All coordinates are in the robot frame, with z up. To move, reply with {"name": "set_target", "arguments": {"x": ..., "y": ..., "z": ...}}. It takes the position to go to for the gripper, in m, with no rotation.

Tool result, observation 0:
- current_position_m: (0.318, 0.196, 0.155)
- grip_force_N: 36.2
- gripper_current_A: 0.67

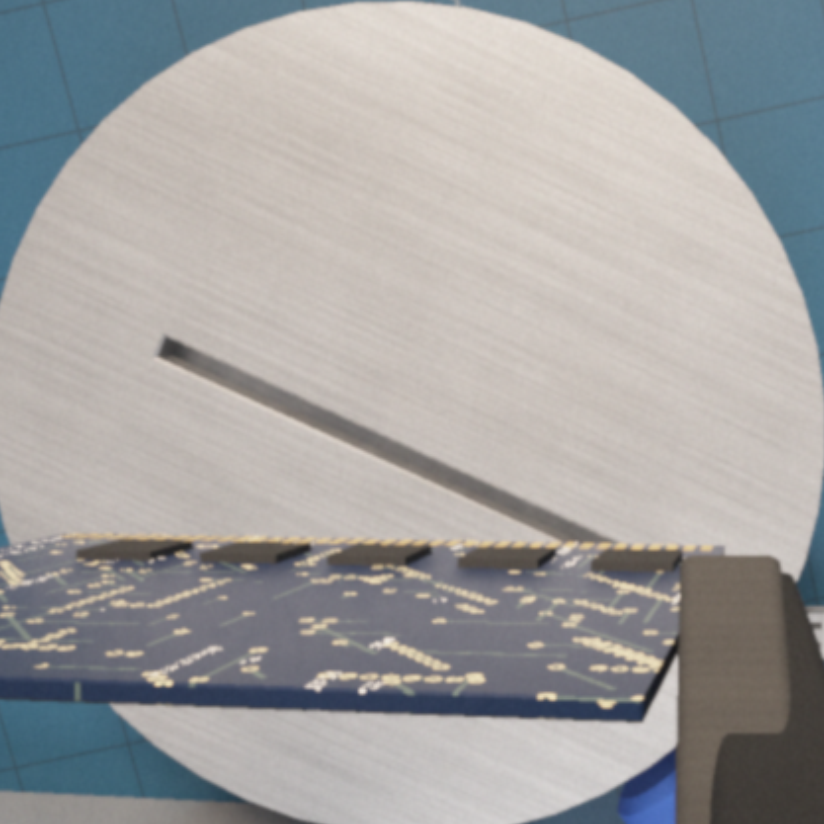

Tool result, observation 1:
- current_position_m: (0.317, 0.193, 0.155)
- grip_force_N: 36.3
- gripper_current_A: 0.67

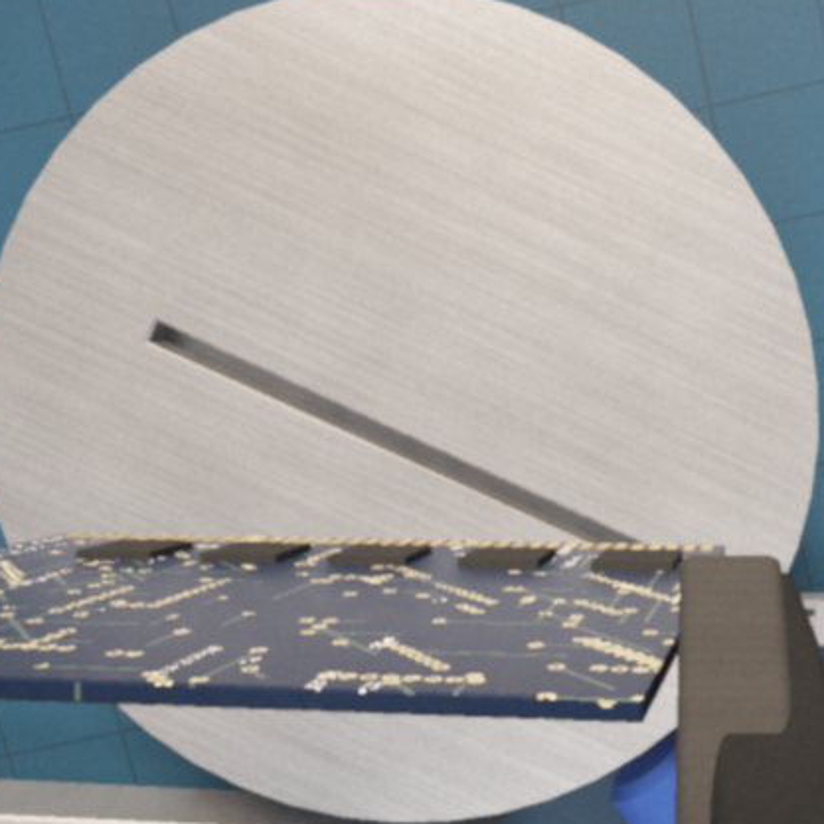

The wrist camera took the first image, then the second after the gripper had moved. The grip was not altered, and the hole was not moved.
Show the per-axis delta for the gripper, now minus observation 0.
(-0.001, -0.003, 0.000)
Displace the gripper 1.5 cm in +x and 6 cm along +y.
{"name": "set_target", "arguments": {"x": 0.332, "y": 0.253, "z": 0.155}}
